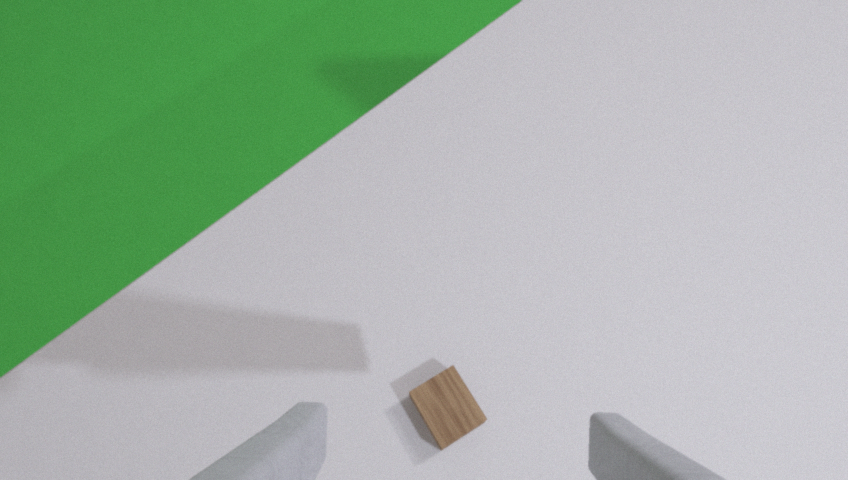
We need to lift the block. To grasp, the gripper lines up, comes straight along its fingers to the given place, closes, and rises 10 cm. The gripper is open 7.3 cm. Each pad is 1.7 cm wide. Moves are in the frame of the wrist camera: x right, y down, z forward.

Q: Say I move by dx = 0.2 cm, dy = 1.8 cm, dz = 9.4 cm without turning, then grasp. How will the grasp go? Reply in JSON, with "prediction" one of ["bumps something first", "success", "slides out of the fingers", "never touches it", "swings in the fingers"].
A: {"prediction": "slides out of the fingers"}

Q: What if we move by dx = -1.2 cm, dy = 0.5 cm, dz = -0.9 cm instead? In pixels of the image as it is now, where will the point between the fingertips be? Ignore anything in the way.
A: [412, 467]

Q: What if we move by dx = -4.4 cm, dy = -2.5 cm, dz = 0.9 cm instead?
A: [307, 344]

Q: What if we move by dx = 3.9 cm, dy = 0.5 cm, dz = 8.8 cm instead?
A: [536, 379]
